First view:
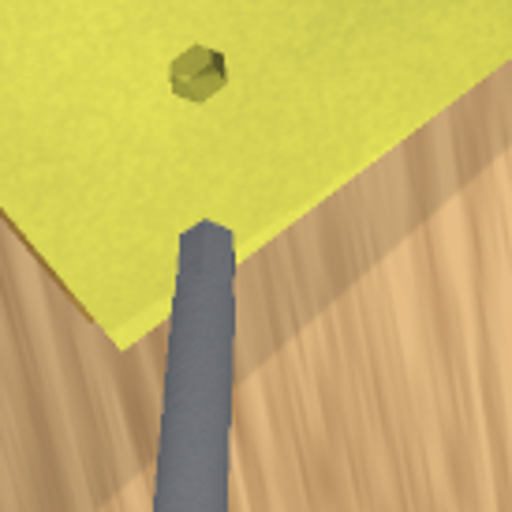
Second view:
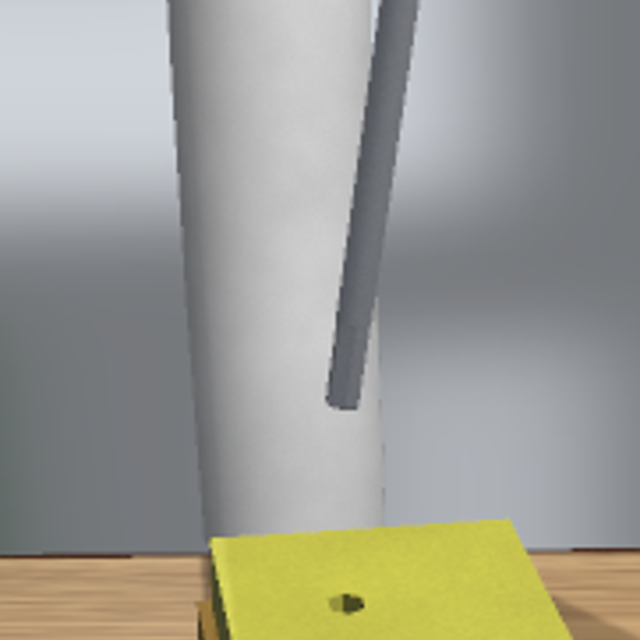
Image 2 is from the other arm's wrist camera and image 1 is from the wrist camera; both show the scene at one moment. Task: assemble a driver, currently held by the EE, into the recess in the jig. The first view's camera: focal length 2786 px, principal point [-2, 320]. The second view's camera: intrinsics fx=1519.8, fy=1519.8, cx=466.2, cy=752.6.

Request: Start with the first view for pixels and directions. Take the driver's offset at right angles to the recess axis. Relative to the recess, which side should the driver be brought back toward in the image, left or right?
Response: Right
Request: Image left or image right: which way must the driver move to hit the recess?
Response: Image right
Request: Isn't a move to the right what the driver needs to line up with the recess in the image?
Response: Yes
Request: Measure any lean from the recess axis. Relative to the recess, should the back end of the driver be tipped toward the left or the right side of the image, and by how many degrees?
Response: Toward the right side, 15 degrees
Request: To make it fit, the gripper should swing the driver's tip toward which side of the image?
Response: Left
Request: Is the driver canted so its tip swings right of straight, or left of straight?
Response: Right
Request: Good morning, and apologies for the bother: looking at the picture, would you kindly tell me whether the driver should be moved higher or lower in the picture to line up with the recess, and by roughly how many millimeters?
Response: Higher, by 3.5 mm
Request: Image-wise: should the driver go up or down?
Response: Up
